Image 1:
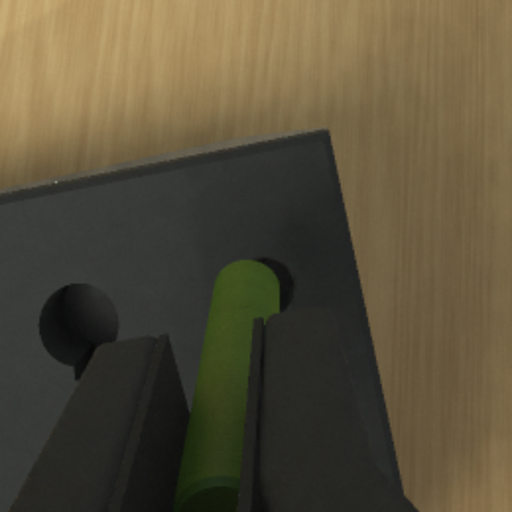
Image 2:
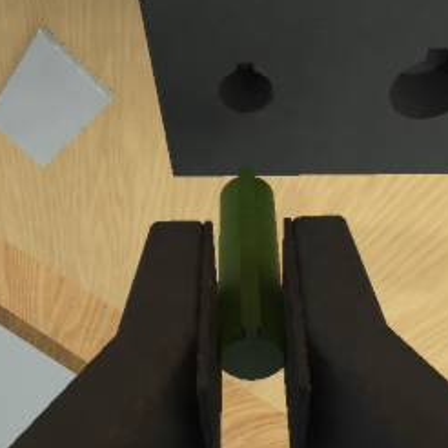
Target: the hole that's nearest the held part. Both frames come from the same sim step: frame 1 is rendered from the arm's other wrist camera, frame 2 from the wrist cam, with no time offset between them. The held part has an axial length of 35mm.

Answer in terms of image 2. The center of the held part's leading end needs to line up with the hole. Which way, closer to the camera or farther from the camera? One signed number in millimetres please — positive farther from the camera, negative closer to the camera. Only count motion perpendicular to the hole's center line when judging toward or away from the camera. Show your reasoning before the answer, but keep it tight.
Image 2: tip at (246, 197), hole at (245, 93)
Image 1: tip at (247, 287), hole at (264, 288)
Let g be the gap along the axis, d the offset away from image 2's camera, and s the offset to the right in image 2
s ≈ 0.5 mm
In image 2 it looks 15.8 mm out along the axis: 0.68 g + 0.73 d = 15.8
In image 1 it looks 0.4 mm out along the axis: 0.26 g - 0.89 d + 0.36 s = 0.4
Solving: g = 17.9 mm, d = 5.0 mm
Answer: -5.0

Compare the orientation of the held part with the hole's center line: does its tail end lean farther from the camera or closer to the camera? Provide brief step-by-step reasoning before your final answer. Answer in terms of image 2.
If it were straight, the held part would be seen about 52° from end-on
It's seen about 34° from end-on
Its tail end leans 52 - 34 = 18° closer to the camera, so its tip points farther from the camera
Answer: closer

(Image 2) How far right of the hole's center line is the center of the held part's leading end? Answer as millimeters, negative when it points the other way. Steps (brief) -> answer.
Tip at (246, 197), hole at (245, 93)
Gap along the axis ≈ 17.9 mm
Pushed straight in, it lands at (247, 115)
Its miss has a component of 3.0 px right
Scale that way ≈ 5.85 px/mm
Offset = 3.0 / 5.85 = 0.5 mm
Answer: 0.5

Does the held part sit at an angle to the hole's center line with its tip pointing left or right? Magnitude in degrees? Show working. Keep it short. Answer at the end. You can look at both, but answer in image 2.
Tip at (246, 197)
30 mm back along its center line: (251, 329)
If it were straight, that would be at (244, 368)
The difference has a component of 5.7 px right
At about 7.52 px/mm, that's 5.7 / 7.52 = 0.8 mm
Its tail end leans asin(0.8 / 30) = 2° that way, so its tip points left
Answer: 2° left

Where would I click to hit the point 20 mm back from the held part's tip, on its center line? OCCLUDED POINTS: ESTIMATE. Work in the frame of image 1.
(235, 394)

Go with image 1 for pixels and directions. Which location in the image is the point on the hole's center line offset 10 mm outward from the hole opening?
(260, 307)

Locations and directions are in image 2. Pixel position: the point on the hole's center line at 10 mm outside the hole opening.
(244, 138)

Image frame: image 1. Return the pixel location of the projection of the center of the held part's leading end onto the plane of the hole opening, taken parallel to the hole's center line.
(256, 257)
